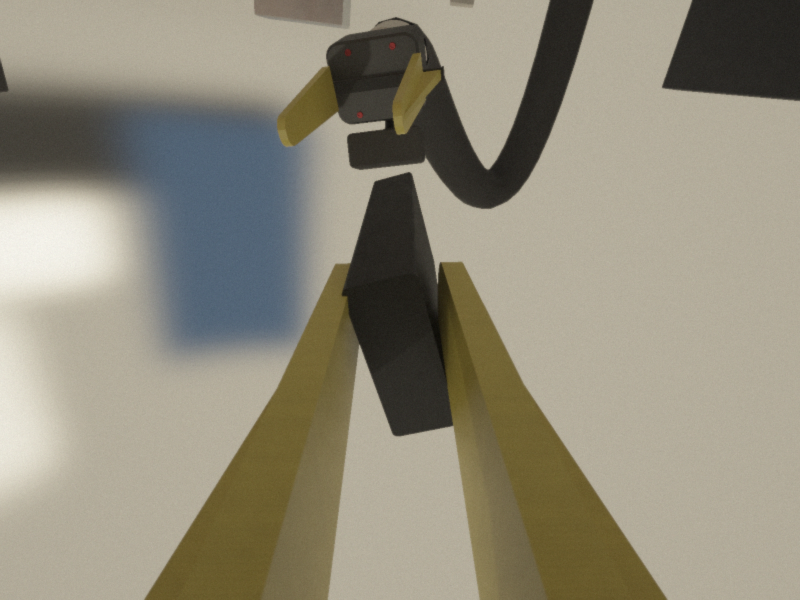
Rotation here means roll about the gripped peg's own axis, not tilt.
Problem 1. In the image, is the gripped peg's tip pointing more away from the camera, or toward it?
away

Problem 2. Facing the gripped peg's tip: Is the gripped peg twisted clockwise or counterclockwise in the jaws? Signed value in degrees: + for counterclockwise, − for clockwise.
-14

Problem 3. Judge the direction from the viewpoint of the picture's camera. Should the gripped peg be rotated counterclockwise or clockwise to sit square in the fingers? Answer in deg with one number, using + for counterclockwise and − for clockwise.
-14

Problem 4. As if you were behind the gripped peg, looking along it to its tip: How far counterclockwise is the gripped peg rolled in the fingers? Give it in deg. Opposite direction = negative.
14

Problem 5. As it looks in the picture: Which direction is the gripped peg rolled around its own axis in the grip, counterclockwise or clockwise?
counterclockwise
